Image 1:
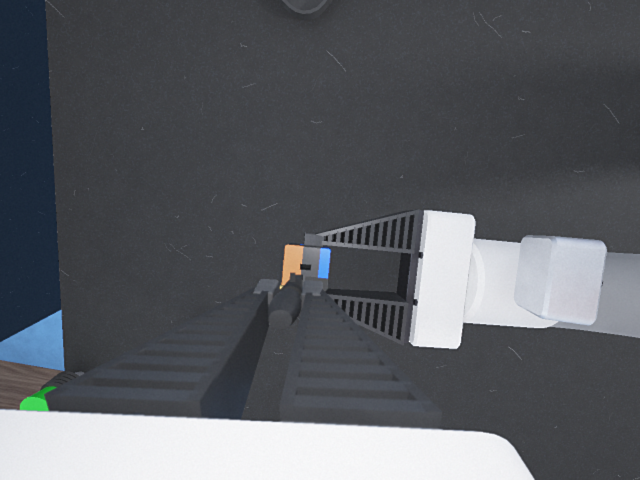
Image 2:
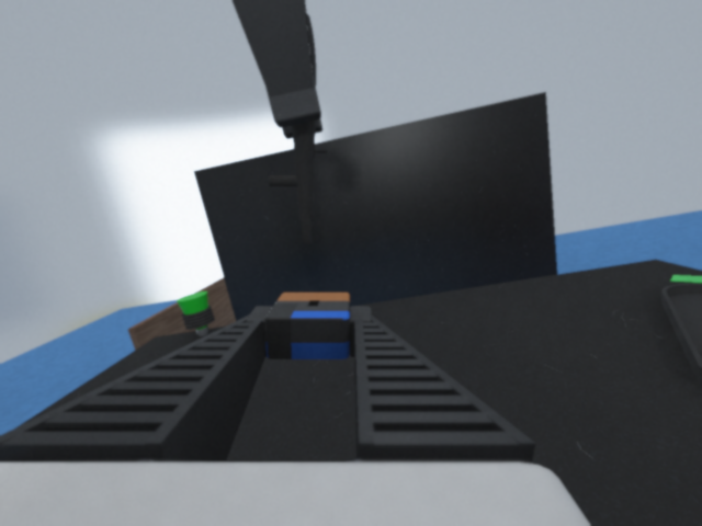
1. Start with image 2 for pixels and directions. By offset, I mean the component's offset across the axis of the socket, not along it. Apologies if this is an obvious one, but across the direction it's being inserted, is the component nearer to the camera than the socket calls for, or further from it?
further
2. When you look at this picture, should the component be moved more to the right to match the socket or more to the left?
right
